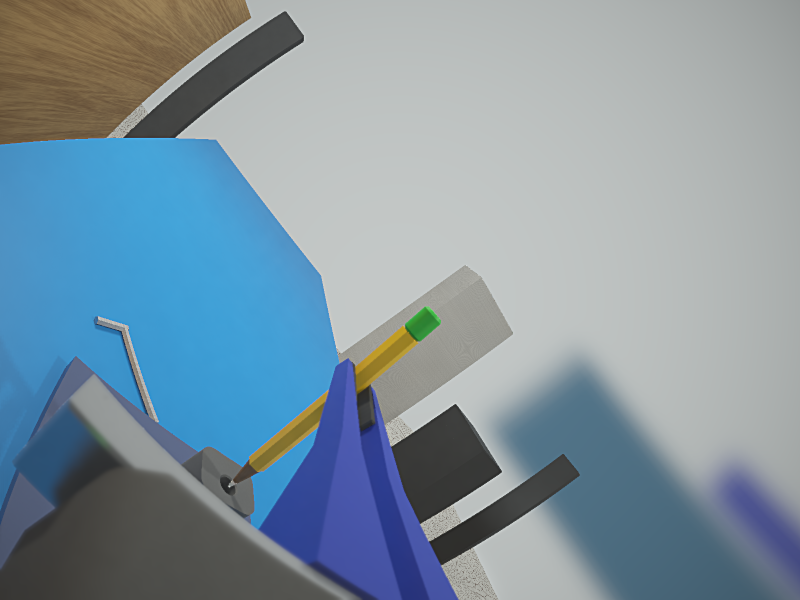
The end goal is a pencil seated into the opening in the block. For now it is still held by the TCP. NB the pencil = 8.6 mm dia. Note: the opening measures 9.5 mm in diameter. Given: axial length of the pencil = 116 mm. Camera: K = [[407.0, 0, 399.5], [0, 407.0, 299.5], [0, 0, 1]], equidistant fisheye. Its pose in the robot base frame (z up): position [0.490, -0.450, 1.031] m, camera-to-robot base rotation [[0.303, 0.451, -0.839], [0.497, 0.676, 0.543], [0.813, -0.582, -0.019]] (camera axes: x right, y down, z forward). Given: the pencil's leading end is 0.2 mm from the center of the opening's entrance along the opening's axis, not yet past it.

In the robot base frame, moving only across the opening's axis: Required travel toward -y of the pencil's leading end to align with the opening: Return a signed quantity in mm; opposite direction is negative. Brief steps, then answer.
Move toward the bottom of the picture ≈ -0.4 mm, along [0.66, 0.75, 0.00]
Move further from the camera ≈ 0.8 mm, along [-0.75, 0.66, 0.00]
y: -0.4 × 0.75 + 0.8 × 0.66 = 0.2 mm
So: -0.2

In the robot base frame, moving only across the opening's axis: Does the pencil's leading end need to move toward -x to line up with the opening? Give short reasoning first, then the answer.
Move toward the bottom of the picture ≈ -0.4 mm, along [0.66, 0.75, 0.00]
Move further from the camera ≈ 0.8 mm, along [-0.75, 0.66, 0.00]
x: -0.4 × 0.66 + 0.8 × -0.75 = -0.9 mm
So: Yes

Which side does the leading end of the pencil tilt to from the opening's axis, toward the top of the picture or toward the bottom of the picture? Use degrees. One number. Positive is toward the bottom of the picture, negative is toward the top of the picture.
5

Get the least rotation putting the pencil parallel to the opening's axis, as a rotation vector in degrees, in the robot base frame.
[-6, 1, 0]

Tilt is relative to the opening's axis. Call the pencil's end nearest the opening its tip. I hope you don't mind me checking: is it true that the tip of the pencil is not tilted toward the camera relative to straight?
Yes

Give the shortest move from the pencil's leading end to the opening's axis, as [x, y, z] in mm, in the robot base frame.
[-0.9, 0.2, 0.0]

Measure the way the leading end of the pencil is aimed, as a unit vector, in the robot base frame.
[0.02, 0.10, -0.99]

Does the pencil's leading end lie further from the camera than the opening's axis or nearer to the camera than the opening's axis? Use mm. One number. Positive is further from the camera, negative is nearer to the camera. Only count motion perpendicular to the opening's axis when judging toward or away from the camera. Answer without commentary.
-0.8
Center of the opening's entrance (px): (228, 485)
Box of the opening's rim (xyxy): [221, 475, 236, 494]
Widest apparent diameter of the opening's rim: 22 px
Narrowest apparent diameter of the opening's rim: 12 px
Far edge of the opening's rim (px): (233, 482)
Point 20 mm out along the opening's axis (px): (260, 465)
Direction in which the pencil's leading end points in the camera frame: [-0.75, 0.66, 0.06]
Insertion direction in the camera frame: [-0.81, 0.58, 0.02]
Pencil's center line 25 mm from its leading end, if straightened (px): (268, 461)
